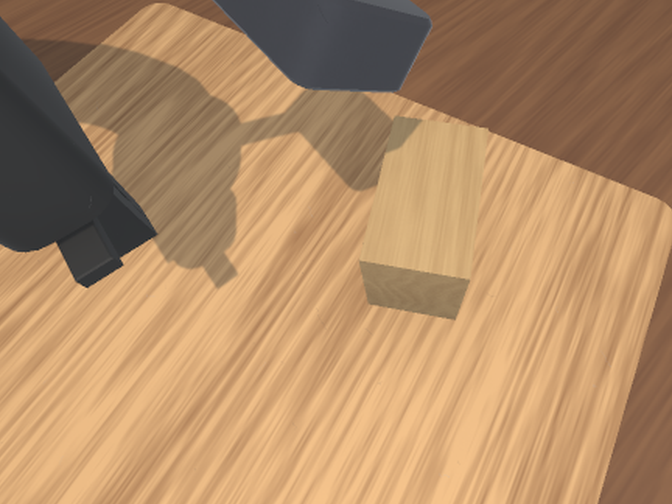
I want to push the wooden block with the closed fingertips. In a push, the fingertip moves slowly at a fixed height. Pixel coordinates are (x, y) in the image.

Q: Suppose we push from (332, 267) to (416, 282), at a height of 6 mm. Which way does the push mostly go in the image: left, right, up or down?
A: right

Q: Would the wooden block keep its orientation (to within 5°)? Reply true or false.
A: false
